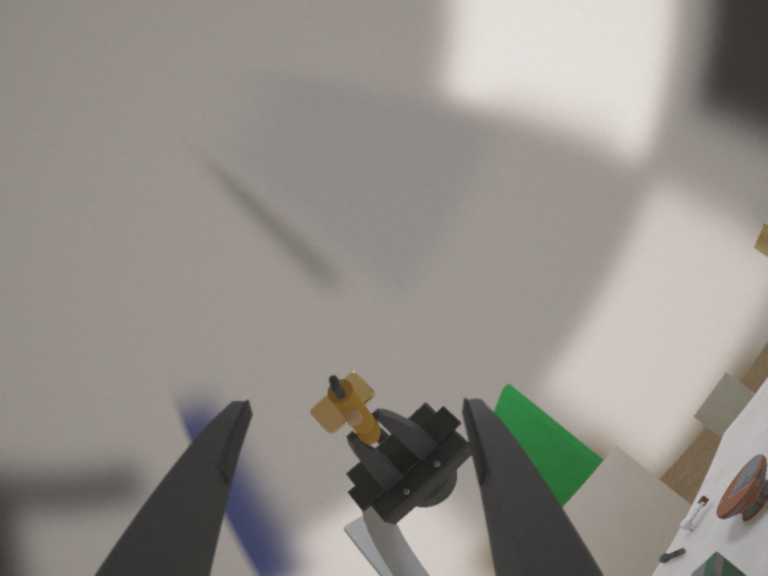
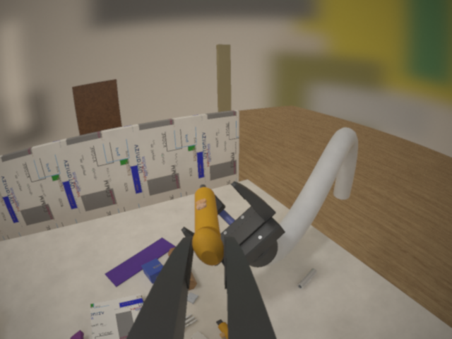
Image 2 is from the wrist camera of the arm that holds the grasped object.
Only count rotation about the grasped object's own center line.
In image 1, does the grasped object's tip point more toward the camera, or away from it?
toward

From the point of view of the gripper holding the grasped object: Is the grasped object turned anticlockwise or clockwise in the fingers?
anticlockwise
